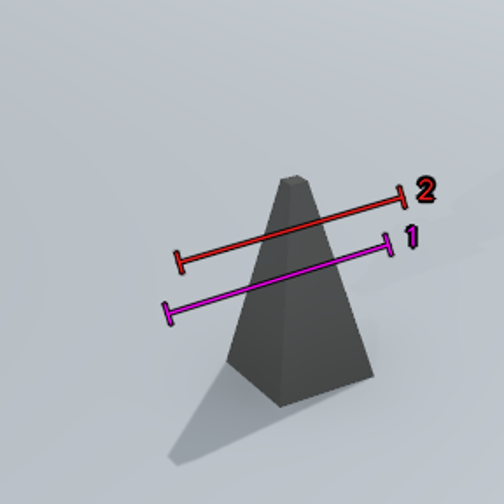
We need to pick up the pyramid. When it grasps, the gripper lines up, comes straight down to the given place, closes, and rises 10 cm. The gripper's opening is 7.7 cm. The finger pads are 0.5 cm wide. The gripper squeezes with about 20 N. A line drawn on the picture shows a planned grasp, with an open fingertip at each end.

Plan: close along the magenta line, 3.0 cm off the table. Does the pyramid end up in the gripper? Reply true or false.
true
